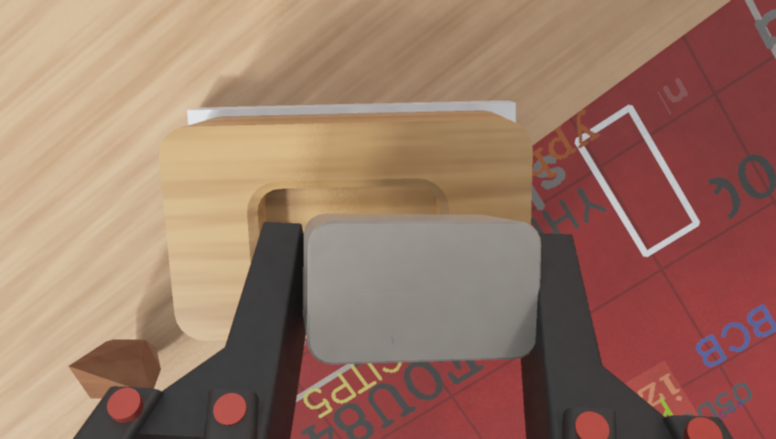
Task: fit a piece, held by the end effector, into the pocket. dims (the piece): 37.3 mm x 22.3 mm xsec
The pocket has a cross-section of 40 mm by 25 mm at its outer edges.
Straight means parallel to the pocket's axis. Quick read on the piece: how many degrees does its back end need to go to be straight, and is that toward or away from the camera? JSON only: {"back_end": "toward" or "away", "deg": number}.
{"back_end": "away", "deg": 10}
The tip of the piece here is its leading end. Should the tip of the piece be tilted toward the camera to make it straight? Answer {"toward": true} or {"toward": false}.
{"toward": true}
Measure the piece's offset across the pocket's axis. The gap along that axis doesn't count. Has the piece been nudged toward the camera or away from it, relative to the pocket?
Toward it
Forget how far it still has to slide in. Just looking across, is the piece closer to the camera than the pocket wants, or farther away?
closer
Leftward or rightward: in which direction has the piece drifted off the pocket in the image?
Rightward
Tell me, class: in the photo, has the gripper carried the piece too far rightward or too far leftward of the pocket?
It has carried it too far rightward.
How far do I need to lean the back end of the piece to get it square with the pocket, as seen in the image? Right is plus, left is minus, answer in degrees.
-8°
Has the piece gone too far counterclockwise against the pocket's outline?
No
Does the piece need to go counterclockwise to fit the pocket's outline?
Yes
